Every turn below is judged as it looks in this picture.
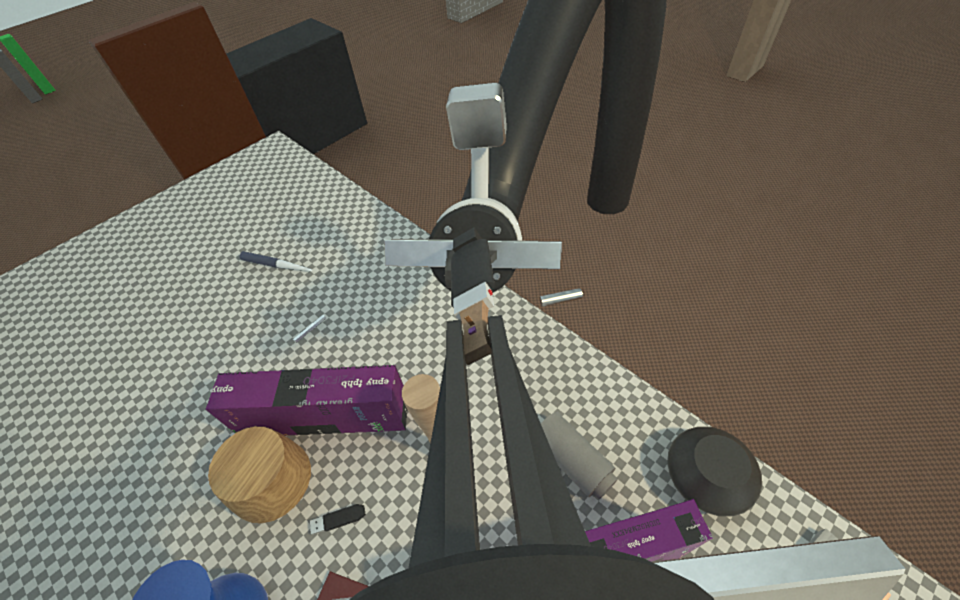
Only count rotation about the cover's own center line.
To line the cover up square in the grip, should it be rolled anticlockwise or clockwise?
clockwise

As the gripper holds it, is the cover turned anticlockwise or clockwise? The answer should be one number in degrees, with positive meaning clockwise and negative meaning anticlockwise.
-26
